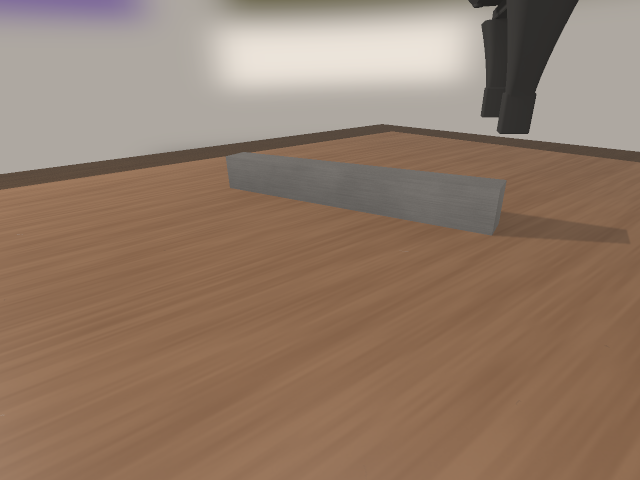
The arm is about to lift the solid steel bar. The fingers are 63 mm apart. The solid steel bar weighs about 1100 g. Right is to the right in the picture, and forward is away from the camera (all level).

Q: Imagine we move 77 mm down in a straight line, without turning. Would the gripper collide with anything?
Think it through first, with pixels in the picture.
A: Path of the gripper's tip: (500, 123) to (479, 247)
Height above the table: 64 mm to -13 mm
After 65 mm, a finger hits the table at (469, 212).
Answer: Yes
